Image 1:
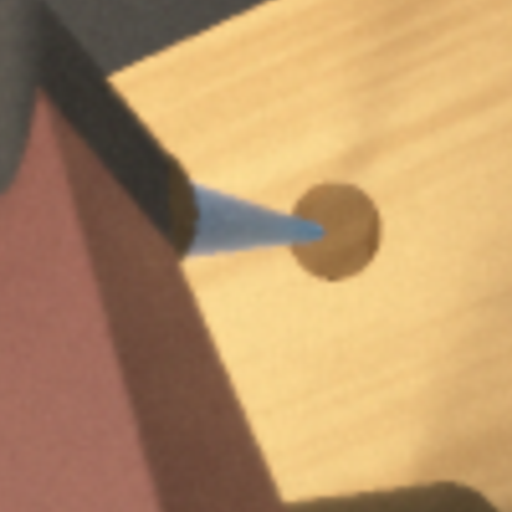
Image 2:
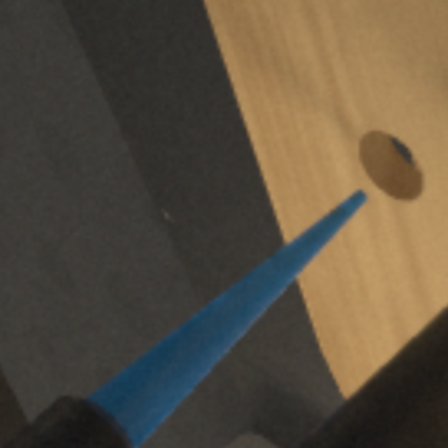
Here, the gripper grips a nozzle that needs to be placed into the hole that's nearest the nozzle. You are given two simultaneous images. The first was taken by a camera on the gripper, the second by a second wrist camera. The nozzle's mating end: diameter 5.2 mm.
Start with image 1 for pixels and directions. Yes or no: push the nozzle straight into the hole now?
Yes. It's lined up and straight, so slide it straight in.
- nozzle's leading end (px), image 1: (316, 232)
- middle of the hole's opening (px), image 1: (334, 230)
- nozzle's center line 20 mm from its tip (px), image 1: (190, 220)
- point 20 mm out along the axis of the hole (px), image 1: (212, 218)
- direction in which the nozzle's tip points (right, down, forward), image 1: [0.44, 0.01, 0.90]
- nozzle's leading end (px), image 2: (361, 195)
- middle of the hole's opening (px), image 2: (390, 166)
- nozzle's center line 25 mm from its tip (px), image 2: (126, 410)
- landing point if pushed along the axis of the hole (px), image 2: (393, 166)
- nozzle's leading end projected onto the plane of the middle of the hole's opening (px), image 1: (335, 234)
